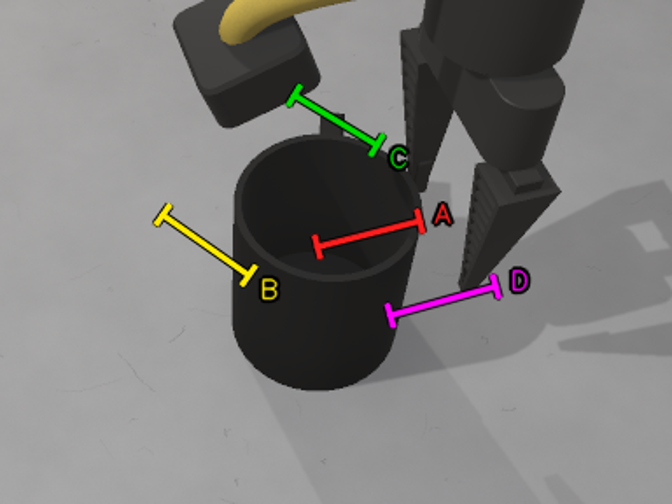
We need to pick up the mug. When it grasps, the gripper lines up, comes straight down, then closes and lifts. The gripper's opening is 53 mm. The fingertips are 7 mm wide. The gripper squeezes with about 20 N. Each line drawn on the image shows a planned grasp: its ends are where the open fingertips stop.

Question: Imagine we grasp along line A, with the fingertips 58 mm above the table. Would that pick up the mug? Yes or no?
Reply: Yes
